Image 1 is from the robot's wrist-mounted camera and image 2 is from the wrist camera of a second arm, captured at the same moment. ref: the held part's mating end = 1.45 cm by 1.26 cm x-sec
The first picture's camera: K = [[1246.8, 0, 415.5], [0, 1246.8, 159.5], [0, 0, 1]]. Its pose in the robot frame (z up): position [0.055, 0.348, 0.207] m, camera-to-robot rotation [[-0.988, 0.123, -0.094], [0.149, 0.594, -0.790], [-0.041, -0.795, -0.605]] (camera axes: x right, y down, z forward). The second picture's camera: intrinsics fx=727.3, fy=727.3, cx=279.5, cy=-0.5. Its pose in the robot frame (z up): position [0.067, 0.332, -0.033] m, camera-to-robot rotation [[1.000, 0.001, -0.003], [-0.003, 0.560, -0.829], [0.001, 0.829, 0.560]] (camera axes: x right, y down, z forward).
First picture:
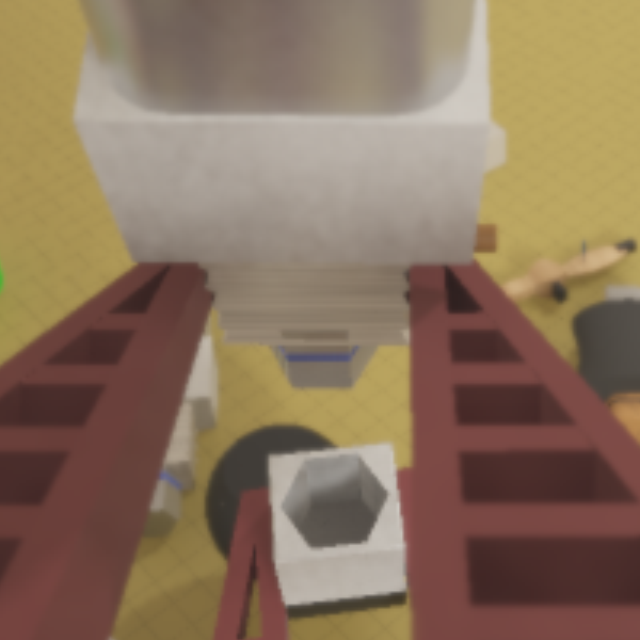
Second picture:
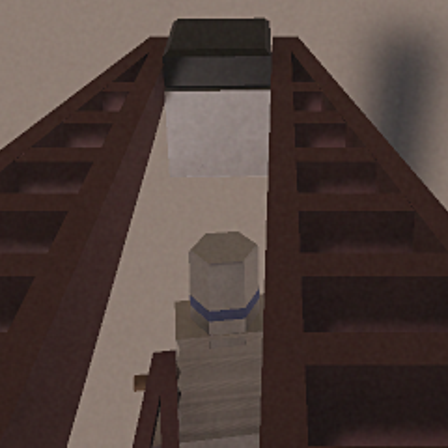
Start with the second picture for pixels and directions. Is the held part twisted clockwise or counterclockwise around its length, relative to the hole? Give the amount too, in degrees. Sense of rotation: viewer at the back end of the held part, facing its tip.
7° clockwise
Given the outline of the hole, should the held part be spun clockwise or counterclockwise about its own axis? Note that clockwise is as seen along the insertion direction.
counterclockwise
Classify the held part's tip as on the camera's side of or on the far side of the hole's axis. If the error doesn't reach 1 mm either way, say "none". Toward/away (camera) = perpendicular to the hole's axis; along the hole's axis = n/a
far side
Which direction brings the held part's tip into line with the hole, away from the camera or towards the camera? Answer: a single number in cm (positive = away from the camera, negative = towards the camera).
-0.9
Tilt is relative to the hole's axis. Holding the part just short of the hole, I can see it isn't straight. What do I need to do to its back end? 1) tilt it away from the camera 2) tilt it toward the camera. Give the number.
1
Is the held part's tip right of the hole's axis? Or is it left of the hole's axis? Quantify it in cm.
0.0 cm
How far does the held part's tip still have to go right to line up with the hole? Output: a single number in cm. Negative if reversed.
0.0
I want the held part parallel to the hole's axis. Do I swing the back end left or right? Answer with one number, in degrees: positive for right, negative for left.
1
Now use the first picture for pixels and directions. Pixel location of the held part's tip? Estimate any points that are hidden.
(324, 343)
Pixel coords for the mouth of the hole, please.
(334, 500)
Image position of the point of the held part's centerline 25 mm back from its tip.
(313, 257)
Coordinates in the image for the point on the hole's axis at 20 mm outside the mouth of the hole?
(326, 435)
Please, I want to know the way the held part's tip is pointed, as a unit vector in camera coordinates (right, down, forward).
[-0.02, 0.50, 0.86]
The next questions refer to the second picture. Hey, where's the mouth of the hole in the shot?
(222, 154)
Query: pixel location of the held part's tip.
(223, 246)
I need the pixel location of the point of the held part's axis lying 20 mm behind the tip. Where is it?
(225, 332)
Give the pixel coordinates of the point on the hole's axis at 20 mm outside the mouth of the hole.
(225, 244)
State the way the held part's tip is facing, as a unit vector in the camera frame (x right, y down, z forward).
[0.00, -0.98, -0.19]
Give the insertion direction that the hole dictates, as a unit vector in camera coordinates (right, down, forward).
[0.00, -0.94, -0.34]
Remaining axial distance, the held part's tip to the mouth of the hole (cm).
2.8 cm
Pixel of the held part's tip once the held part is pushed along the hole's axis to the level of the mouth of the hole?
(220, 129)
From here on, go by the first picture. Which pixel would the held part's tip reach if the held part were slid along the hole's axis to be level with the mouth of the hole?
(336, 441)
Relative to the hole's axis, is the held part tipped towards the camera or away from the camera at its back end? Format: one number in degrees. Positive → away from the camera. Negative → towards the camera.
-9
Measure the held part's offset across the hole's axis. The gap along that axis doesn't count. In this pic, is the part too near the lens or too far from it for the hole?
Too far
